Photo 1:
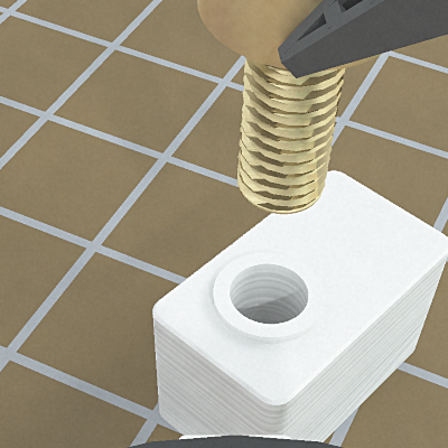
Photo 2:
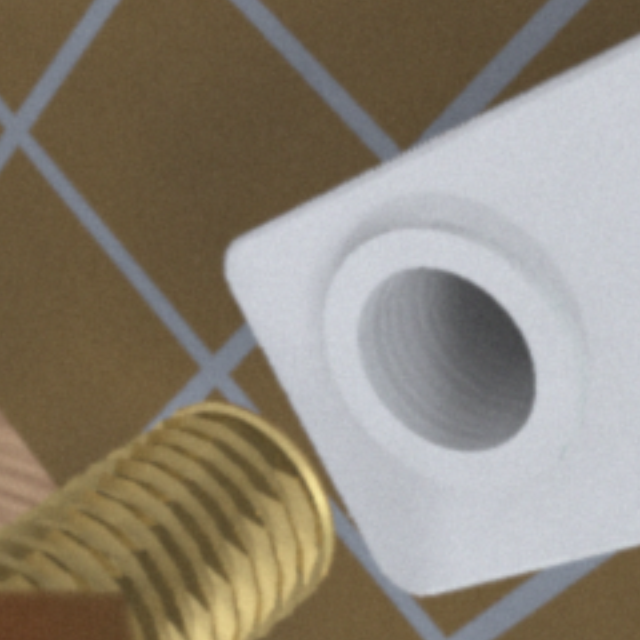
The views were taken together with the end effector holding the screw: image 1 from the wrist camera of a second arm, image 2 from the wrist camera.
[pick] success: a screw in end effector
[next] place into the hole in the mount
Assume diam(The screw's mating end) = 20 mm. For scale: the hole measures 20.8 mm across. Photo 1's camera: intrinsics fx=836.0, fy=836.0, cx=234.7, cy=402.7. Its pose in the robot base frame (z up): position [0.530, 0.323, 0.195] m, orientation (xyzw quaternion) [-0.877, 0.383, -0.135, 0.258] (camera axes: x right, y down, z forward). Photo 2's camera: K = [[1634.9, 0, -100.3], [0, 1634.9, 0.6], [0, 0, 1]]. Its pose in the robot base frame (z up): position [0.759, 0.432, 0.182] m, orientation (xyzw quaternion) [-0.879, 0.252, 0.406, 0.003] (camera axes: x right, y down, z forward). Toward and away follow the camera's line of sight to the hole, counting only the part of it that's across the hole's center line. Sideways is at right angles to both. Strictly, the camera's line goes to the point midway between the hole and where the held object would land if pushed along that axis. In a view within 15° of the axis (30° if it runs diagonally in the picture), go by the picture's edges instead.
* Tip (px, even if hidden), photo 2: [247, 496]
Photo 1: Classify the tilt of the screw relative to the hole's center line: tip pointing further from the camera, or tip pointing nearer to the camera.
Further
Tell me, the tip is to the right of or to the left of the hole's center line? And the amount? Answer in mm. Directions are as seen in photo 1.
Left, 0.1 mm
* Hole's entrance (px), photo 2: [443, 359]
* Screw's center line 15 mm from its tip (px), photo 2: [148, 571]
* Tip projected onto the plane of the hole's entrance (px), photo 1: [268, 293]
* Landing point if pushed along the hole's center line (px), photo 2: [441, 359]
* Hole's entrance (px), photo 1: [269, 293]
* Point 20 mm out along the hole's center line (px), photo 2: [344, 428]
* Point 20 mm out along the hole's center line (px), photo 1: [275, 238]
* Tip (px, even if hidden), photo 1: [280, 184]
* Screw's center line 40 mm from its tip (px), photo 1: [300, 23]
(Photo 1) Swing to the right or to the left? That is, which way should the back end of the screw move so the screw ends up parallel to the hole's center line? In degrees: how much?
Left, 1°
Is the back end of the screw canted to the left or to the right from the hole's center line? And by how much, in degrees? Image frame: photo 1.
Right, 1°
